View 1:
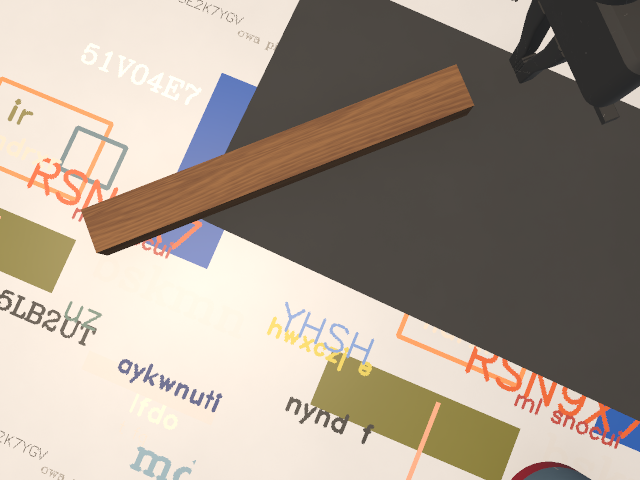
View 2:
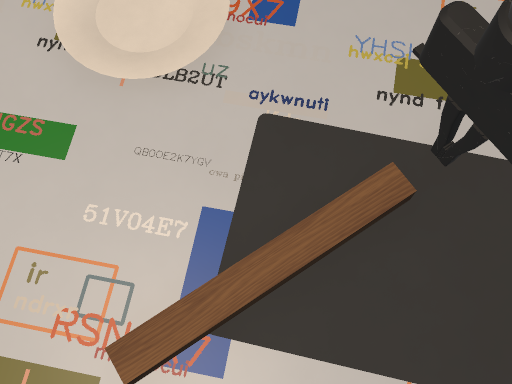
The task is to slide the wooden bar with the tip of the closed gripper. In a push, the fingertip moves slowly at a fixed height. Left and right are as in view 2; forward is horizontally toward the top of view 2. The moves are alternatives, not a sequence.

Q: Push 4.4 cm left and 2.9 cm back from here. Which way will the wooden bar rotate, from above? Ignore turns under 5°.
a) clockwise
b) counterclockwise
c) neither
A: c

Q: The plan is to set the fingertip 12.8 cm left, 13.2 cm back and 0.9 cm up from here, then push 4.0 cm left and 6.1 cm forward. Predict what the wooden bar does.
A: It slides, and turns counterclockwise by about 20° (seen from above).

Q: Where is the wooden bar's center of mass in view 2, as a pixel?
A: (267, 268)

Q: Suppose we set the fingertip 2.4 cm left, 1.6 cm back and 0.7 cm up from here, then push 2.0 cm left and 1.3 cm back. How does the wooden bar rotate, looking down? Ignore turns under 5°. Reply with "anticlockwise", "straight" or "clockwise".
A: straight

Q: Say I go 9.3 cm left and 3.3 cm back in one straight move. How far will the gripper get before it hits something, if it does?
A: About 4.4 cm

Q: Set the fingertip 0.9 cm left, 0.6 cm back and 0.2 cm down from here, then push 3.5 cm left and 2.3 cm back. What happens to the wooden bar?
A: It slides along with almost no turn.

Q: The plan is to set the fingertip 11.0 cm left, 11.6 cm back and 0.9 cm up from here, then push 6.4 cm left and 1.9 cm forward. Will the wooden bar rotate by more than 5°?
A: No.

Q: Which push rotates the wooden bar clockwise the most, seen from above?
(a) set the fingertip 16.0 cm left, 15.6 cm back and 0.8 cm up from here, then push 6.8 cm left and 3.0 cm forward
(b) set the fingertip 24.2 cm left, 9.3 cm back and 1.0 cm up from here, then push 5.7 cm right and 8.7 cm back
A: (a)

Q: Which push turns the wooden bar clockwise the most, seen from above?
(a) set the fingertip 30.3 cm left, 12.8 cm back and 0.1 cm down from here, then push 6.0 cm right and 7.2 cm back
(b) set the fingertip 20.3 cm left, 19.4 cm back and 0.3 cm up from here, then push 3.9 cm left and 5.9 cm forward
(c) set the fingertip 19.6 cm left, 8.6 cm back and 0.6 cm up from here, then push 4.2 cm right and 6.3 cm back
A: (b)

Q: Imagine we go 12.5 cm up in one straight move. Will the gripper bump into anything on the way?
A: No
